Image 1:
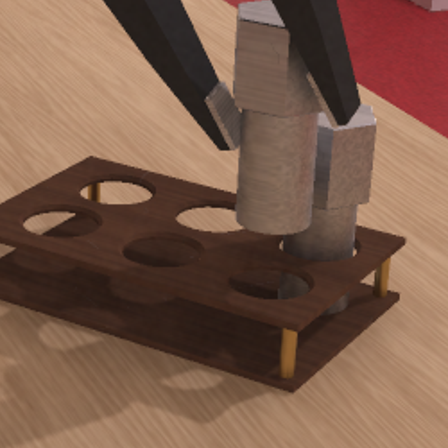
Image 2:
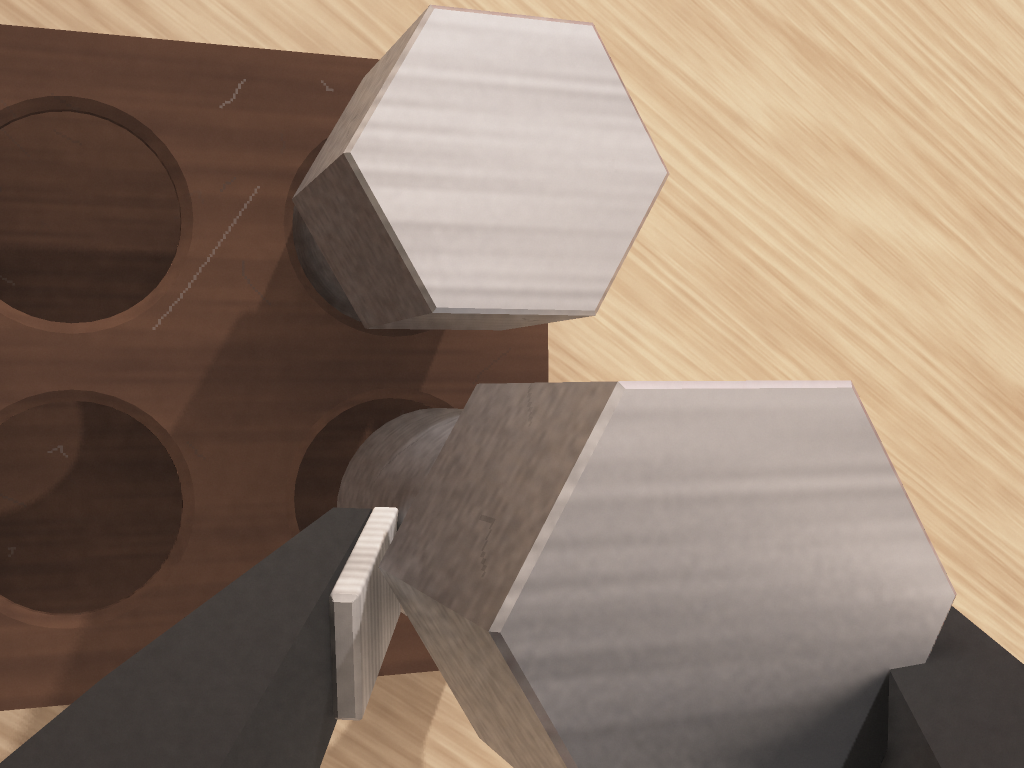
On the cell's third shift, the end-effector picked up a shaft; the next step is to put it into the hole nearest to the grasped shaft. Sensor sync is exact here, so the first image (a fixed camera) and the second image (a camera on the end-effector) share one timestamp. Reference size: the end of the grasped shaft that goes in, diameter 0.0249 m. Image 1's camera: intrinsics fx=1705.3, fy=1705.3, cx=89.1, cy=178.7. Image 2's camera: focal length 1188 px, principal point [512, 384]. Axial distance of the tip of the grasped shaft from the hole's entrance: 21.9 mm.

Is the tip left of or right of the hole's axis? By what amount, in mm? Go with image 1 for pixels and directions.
0 mm

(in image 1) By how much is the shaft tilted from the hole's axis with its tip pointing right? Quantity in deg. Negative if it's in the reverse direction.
0
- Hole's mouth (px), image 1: [269, 279]
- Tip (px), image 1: [273, 219]
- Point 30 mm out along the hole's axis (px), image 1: [275, 197]
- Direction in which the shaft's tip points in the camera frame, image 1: [-0.02, 0.93, 0.37]
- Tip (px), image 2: [437, 510]
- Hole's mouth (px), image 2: [394, 496]
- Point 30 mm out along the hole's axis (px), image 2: [460, 516]
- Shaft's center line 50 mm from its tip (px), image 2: [610, 567]
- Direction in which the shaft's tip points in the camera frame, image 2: [-0.34, 0.01, 0.94]
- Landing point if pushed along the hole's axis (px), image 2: [392, 496]
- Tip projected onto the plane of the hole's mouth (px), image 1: [268, 279]
